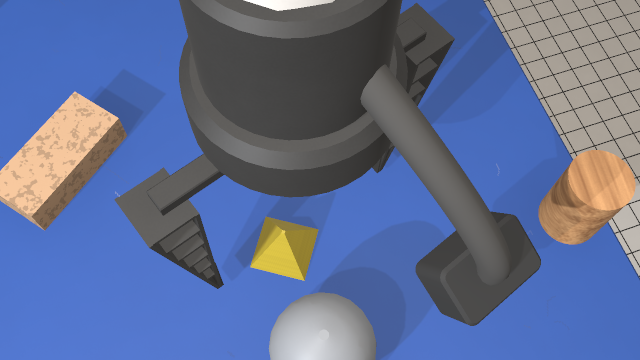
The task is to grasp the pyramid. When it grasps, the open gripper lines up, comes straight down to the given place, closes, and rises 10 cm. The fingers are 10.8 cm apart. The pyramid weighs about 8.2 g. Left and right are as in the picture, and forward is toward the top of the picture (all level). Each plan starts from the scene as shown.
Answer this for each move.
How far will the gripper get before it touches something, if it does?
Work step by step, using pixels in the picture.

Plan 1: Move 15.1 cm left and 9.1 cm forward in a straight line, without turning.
Path of the gripper's tip: (298, 220) to (53, 80)
Height above the table: 1.2 cm to 1.2 cm
After 9.7 cm, a finger hits the box at (59, 184).
Answer: About 9.7 cm

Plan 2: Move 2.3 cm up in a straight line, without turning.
Path of the gripper's tip: (298, 220) to (297, 204)
Height above the table: 1.2 cm to 3.5 cm
Nothing is in the way.
Answer: All the way

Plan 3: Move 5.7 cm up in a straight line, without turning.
Path of the gripper's tip: (298, 220) to (296, 177)
Height above the table: 1.2 cm to 6.9 cm
Nothing is in the way.
Answer: All the way

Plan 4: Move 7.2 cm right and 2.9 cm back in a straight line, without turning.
Path of the gripper's tip: (298, 220) to (429, 271)
Height above the table: 1.2 cm to 1.2 cm
After 3.9 cm, a finger hits the ball at (289, 305).
Answer: About 3.9 cm

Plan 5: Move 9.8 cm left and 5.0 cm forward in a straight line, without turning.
Path of the gripper's tip: (298, 220) to (132, 140)
Height above the table: 1.2 cm to 1.2 cm
After 9.8 cm, a finger hits the box at (50, 193).
Answer: About 9.8 cm
